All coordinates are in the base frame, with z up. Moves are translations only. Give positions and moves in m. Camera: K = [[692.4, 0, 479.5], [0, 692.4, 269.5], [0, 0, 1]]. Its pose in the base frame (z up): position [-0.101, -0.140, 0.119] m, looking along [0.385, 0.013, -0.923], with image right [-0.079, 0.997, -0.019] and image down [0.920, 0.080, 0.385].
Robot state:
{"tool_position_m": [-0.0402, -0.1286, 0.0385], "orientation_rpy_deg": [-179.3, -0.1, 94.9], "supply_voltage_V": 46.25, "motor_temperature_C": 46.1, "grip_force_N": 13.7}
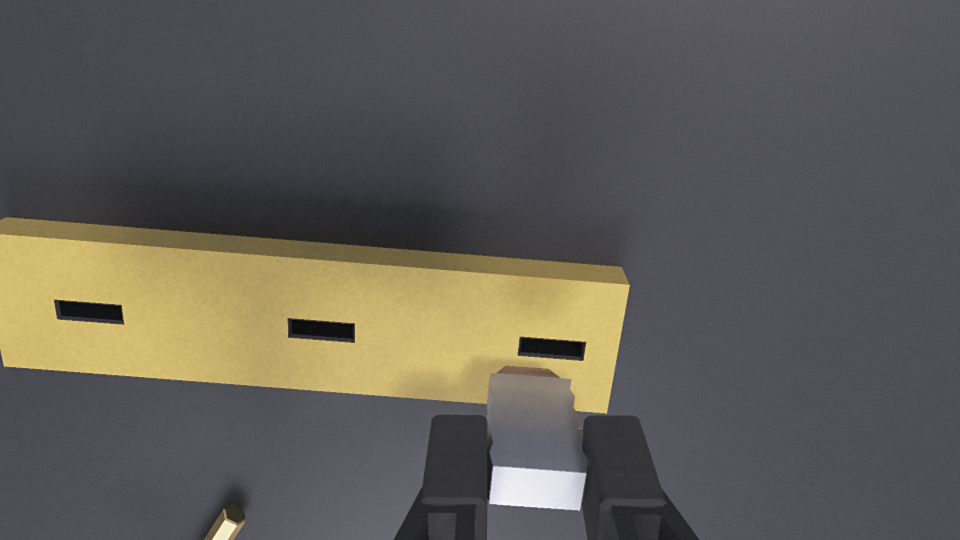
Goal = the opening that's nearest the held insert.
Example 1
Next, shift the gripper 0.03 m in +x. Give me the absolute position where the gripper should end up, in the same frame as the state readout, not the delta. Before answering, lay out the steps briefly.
Now at [-0.0402, -0.1286, 0.0385]
Move by [0.0300, 0.0000, 0.0000]
x: -0.0402 + 0.0300 = -0.0102
y: -0.1286 + 0.0000 = -0.1286
z: 0.0385 + 0.0000 = 0.0385
So: [-0.0102, -0.1286, 0.0385]
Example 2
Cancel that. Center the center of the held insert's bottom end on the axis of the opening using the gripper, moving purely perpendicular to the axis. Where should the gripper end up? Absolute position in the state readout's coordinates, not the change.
[-0.0415, -0.1241, 0.0385]
